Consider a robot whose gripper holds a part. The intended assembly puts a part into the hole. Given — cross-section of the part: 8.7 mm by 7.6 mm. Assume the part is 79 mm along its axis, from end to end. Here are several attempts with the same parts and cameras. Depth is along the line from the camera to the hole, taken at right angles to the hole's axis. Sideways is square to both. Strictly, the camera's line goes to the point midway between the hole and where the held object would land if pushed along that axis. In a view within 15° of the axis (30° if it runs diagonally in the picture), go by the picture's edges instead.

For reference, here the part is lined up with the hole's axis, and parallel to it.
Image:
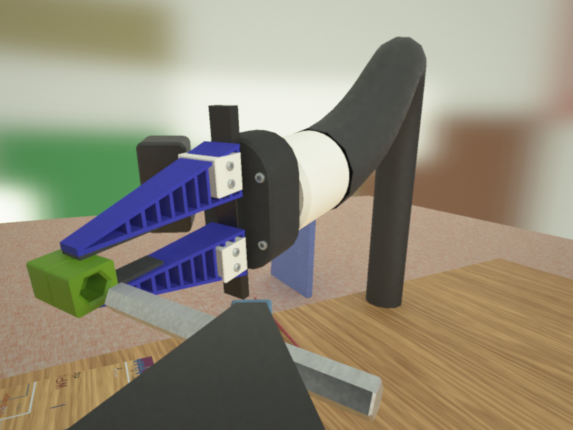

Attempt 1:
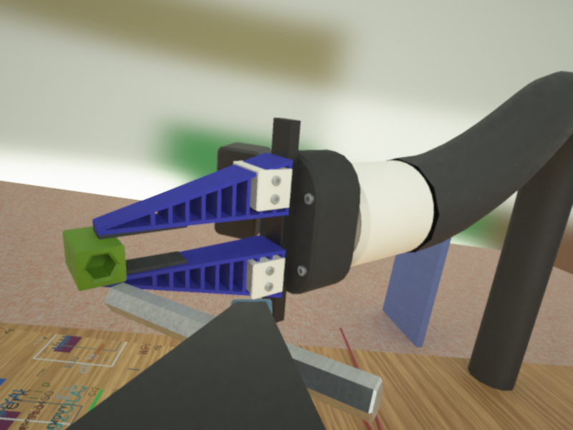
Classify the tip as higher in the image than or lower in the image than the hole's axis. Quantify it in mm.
2.2 mm lower
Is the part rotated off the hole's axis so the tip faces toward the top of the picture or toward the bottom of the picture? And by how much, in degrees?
1° down
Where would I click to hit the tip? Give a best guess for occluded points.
(116, 296)
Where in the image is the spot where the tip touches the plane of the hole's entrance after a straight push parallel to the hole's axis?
(102, 273)

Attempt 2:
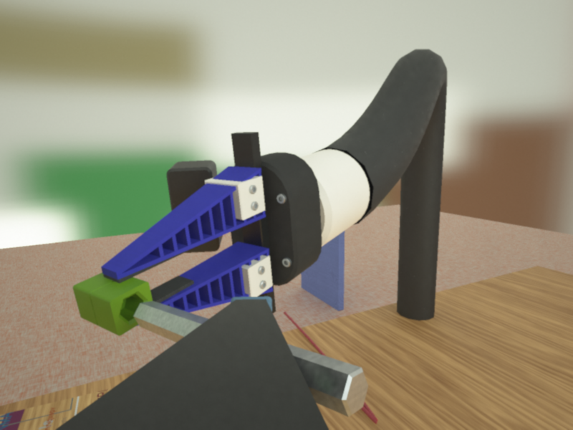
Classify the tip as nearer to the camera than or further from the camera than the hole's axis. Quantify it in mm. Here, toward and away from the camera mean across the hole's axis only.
2.2 mm nearer
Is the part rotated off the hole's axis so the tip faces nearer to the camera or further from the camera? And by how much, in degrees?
11° further
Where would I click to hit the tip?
(145, 313)
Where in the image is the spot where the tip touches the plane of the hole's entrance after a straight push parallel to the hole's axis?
(128, 306)

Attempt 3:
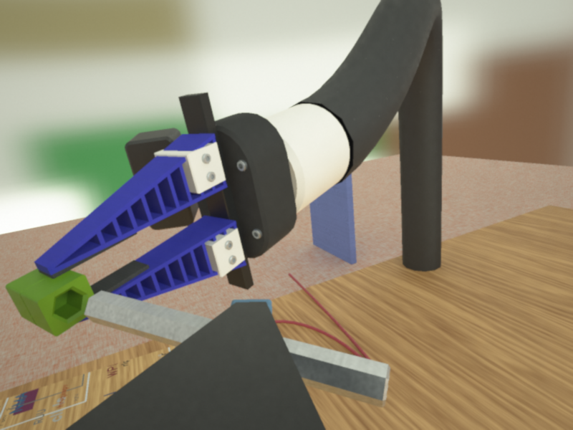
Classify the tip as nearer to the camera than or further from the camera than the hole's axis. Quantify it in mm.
4.2 mm nearer
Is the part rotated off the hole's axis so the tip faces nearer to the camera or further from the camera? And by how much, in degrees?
14° nearer
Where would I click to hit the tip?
(95, 305)
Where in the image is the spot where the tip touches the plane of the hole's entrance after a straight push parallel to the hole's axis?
(63, 292)

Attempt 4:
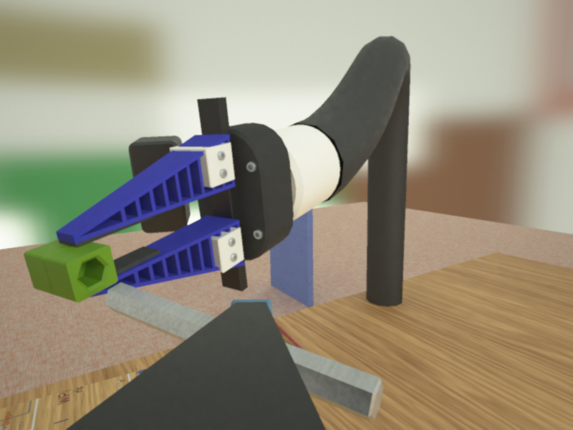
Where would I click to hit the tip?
(116, 296)
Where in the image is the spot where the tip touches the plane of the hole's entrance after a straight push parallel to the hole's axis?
(90, 288)
